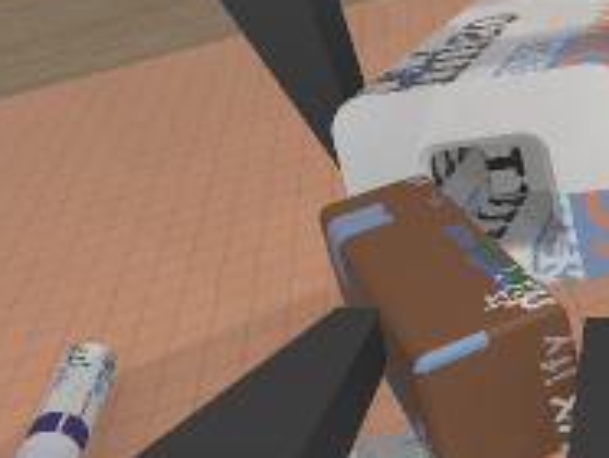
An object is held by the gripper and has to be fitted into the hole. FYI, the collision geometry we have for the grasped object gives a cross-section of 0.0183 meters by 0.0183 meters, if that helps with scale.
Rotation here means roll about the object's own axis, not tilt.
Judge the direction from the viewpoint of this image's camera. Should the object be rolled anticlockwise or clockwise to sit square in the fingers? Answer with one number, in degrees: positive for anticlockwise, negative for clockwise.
-14
